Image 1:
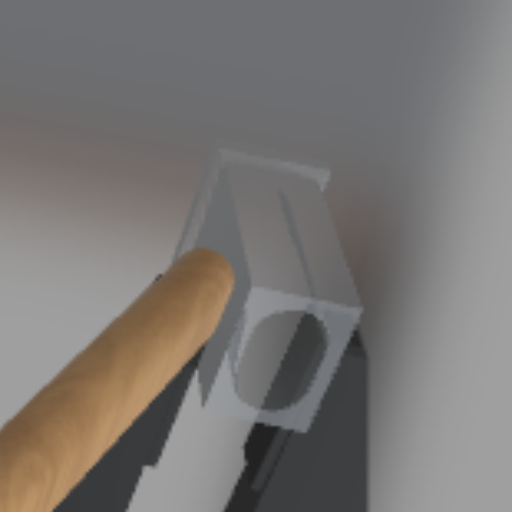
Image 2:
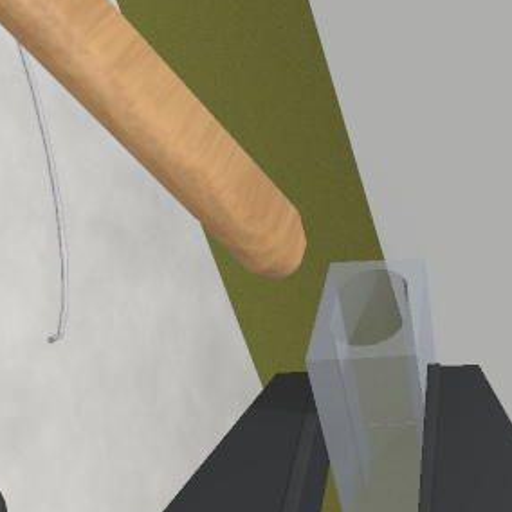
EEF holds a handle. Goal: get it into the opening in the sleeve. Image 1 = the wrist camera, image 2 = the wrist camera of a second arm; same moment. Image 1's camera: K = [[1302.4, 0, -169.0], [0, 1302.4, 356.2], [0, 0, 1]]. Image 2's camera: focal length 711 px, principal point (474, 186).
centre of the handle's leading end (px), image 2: (291, 258)
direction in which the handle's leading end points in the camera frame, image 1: [0.58, -0.43, 0.69]
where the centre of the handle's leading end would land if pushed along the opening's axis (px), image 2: (293, 265)
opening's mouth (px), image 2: (369, 304)
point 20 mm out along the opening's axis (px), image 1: (302, 458)

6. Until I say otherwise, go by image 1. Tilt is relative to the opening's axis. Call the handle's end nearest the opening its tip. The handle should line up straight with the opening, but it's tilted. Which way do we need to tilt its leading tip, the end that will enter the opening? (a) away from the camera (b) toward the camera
b
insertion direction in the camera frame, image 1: [0.15, -0.55, 0.82]
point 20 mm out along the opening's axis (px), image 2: (347, 176)

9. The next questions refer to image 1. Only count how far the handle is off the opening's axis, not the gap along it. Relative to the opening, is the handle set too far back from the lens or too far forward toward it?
Too far forward toward the lens, 14.2 mm.

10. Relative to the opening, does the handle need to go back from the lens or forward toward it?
Back from the lens, 14.2 mm.
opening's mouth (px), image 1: (280, 361)
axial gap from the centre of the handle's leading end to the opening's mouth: 1.2 mm
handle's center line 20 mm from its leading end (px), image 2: (195, 157)
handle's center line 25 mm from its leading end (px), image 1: (121, 372)
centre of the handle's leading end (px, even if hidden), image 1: (209, 282)
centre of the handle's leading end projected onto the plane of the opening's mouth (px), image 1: (208, 277)
